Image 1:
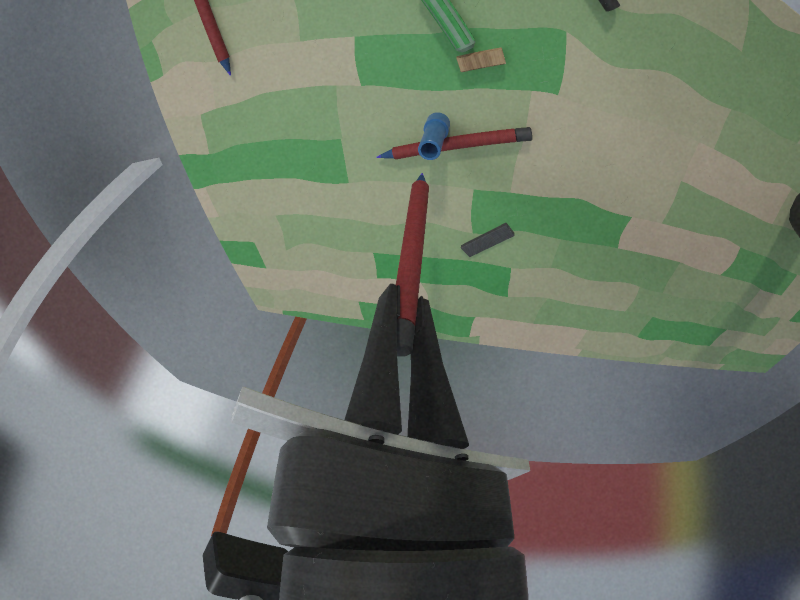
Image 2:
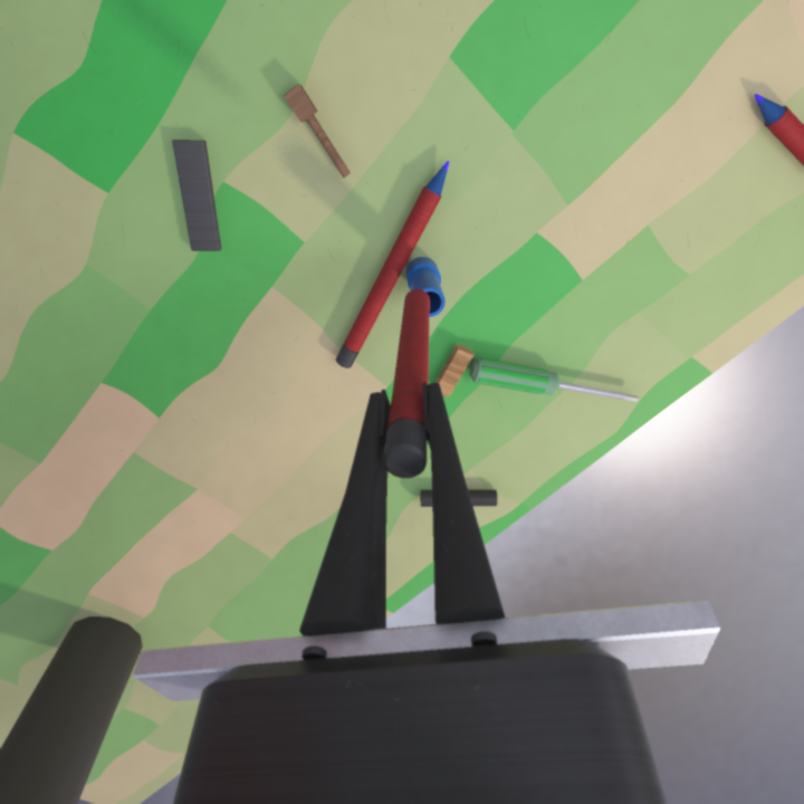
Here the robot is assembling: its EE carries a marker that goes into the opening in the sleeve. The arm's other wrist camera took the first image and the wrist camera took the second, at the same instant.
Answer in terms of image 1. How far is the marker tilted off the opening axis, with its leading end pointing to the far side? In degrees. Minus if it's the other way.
-1
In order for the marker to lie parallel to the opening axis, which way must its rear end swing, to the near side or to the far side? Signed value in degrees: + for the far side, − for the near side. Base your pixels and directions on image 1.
-1
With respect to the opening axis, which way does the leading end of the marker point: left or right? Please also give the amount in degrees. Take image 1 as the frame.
6 degrees left
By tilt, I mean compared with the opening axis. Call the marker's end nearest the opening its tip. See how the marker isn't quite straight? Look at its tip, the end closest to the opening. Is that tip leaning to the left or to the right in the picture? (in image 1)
Left
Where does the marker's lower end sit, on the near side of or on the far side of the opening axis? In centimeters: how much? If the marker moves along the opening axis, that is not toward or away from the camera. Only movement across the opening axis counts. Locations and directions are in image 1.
1.40 cm to the far side
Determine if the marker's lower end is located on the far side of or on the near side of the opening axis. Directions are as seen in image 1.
far side
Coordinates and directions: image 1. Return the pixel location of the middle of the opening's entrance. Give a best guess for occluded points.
[429, 150]
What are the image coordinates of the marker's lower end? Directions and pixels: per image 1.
[422, 173]
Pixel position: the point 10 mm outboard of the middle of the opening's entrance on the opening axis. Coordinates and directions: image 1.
[427, 156]
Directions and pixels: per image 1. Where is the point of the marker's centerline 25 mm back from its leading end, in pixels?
[419, 193]
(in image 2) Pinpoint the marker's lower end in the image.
[418, 288]
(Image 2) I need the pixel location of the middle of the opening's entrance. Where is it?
[429, 302]
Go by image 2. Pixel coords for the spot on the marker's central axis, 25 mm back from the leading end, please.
[416, 306]
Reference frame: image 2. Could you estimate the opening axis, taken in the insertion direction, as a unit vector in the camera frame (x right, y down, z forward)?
[-0.04, -0.50, 0.87]
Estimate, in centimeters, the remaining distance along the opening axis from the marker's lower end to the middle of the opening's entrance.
1.20 cm
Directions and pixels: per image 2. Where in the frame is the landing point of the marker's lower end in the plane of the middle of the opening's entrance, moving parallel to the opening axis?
[416, 281]
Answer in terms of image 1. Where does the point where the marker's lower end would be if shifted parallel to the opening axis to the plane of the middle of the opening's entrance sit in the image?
[424, 165]
